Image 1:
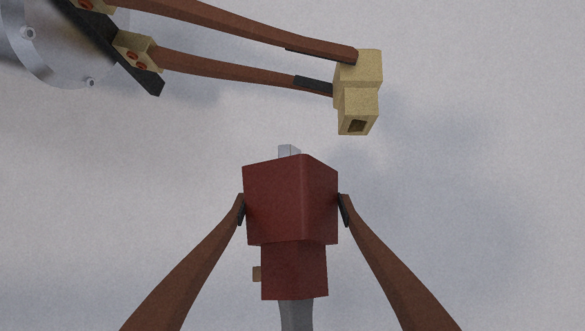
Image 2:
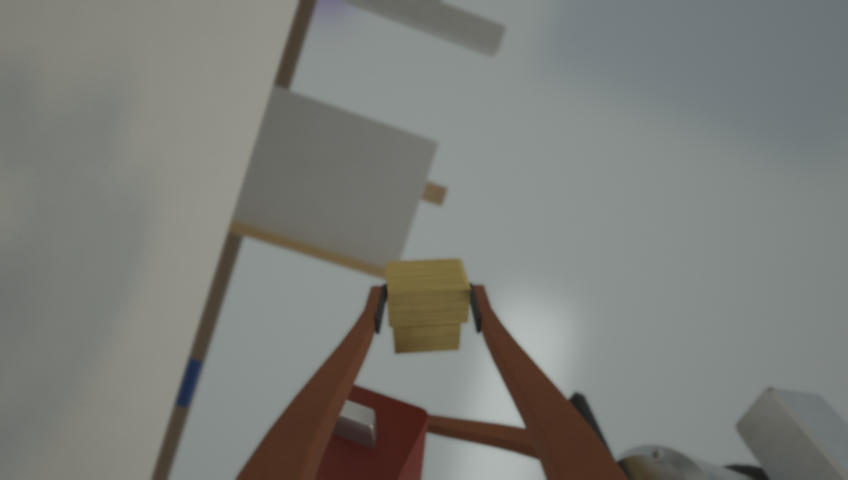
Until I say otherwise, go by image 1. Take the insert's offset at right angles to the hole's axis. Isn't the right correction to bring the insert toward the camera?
Yes
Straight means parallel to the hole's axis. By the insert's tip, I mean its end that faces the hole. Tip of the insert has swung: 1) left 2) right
1
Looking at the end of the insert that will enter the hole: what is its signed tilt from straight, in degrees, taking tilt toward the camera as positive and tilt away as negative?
-2°
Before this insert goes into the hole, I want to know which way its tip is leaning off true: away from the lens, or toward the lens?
Away from the lens
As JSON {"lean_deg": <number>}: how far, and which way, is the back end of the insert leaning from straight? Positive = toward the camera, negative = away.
{"lean_deg": 2}
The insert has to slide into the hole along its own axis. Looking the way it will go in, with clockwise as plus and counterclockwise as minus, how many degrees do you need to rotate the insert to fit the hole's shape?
+29°
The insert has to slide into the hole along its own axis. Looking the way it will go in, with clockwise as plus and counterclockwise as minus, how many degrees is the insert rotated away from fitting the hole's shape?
-29°
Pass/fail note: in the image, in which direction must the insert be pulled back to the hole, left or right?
Right
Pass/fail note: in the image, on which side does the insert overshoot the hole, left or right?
Left
